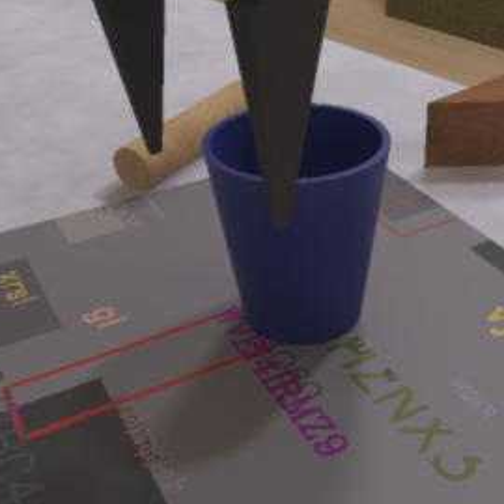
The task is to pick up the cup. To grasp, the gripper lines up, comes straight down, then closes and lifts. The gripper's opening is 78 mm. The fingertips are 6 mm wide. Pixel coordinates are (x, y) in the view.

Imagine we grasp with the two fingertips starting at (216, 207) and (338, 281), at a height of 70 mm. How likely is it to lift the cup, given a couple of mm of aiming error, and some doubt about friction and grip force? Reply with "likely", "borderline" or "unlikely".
unlikely
